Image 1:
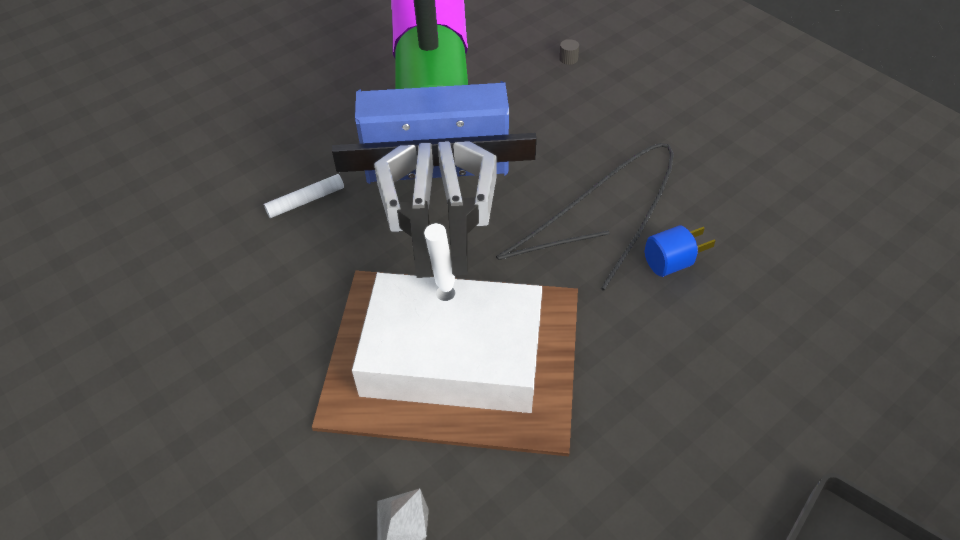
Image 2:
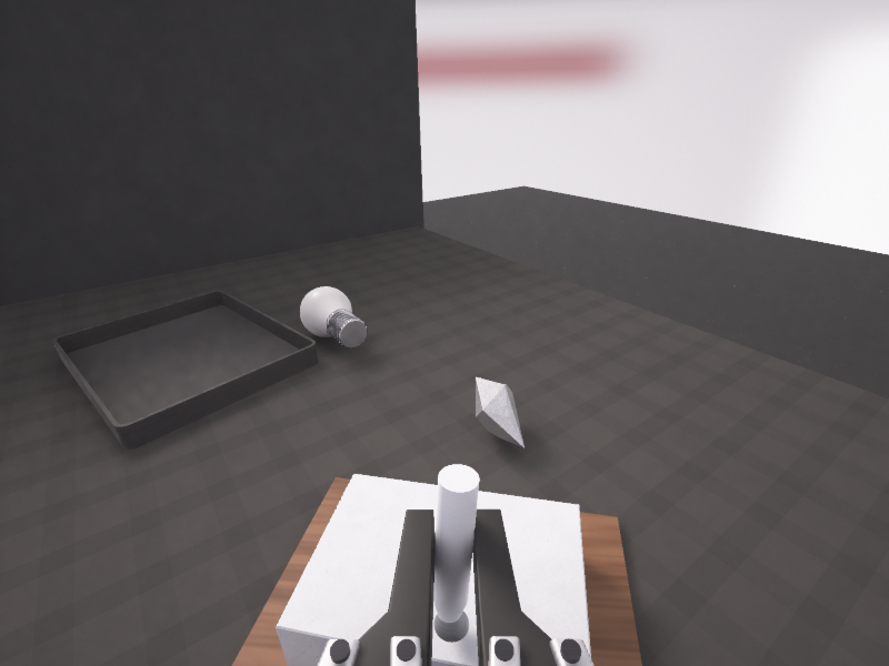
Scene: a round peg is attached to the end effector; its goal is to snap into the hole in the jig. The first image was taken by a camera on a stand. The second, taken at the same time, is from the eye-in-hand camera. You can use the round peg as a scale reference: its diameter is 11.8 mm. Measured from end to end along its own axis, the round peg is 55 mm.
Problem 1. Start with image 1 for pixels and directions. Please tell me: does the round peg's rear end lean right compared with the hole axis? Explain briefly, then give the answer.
Lower end at (446, 286)
50 mm back along its center line: (436, 237)
If it were straight, that would be at (441, 231)
The difference has a component of 5.8 px left
At about 1.8 px/mm, that's 5.8 / 1.8 = 3.2 mm
Its rear end leans asin(3.2 / 50) = 4° that way, so its lower end points right
So: No

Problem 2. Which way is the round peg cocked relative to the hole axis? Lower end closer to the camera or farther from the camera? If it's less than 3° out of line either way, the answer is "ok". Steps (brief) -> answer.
If it were straight, the round peg would be seen about 38° from end-on
It's seen about 33° from end-on
Its rear end leans 38 - 33 = 5° closer to the camera, so its lower end points farther from the camera
So: Farther
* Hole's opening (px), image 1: (445, 293)
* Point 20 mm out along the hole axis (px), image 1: (443, 272)
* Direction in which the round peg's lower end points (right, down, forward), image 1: [0.07, 0.55, 0.83]
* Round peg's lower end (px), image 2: (449, 611)
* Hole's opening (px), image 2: (451, 623)
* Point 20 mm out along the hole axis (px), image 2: (451, 586)
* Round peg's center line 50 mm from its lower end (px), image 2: (457, 492)
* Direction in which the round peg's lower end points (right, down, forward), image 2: [-0.05, 0.92, 0.38]
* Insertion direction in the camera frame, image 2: [0.02, 0.89, 0.46]
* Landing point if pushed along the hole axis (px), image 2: (449, 623)
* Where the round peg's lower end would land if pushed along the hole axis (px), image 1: (446, 293)
